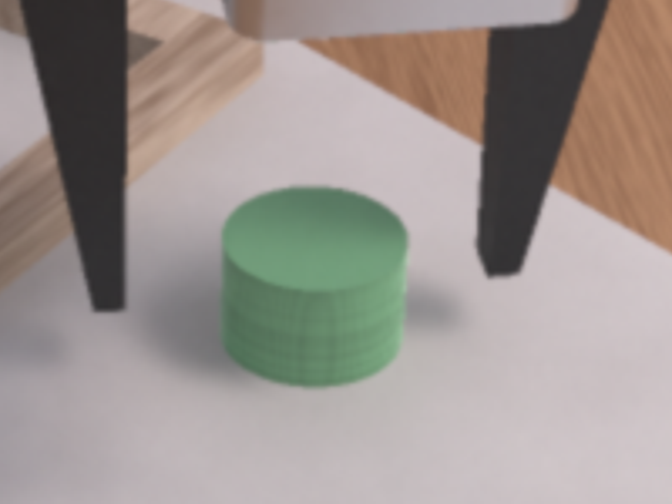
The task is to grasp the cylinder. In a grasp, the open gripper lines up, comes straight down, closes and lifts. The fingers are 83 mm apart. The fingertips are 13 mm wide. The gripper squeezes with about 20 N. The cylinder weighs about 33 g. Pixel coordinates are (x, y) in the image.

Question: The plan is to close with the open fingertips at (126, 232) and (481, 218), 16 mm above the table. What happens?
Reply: It slips out as the fingers close.
